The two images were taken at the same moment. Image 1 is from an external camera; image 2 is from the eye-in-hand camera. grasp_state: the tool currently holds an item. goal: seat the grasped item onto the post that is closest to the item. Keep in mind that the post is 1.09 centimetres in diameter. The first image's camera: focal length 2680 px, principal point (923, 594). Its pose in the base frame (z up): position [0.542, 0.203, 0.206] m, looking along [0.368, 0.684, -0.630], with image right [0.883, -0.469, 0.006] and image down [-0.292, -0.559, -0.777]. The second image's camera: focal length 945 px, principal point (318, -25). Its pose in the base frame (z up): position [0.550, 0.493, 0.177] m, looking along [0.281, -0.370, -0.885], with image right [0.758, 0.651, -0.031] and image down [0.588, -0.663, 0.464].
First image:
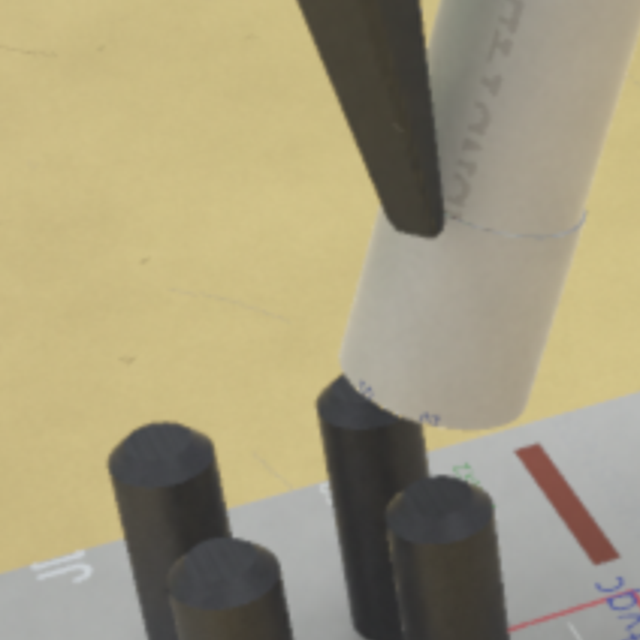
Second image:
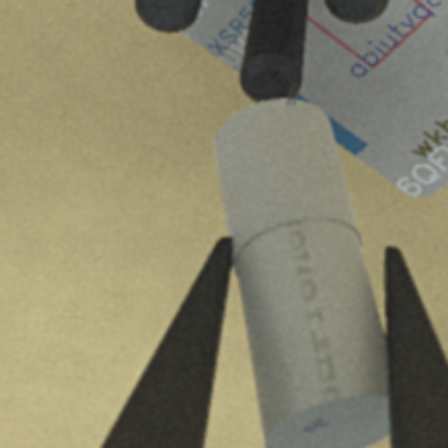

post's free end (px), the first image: (437, 495)
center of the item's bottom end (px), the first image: (433, 379)
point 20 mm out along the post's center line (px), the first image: (415, 329)
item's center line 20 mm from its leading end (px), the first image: (485, 201)
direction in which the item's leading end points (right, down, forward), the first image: [-0.34, 0.80, 0.49]
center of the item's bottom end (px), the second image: (272, 136)
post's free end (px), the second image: (269, 86)
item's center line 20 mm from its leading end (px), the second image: (296, 247)
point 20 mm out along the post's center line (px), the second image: (259, 161)
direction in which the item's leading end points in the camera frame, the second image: [-0.21, -0.67, 0.71]
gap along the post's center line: 13.3 mm
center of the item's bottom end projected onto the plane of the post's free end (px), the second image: (278, 88)
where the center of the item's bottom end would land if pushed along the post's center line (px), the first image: (447, 488)
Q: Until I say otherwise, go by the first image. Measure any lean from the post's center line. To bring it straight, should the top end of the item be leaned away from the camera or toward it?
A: Lean it 3 degrees toward the camera.
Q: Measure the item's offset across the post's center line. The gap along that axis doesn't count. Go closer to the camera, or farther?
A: Closer.
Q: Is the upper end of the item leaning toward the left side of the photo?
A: No
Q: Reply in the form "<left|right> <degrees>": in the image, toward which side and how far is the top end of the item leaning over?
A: right 20
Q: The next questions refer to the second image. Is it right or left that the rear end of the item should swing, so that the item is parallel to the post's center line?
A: left
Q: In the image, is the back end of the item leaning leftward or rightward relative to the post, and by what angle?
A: Rightward, 16°
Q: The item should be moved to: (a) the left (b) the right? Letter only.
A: a
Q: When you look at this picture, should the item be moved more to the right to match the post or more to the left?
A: left
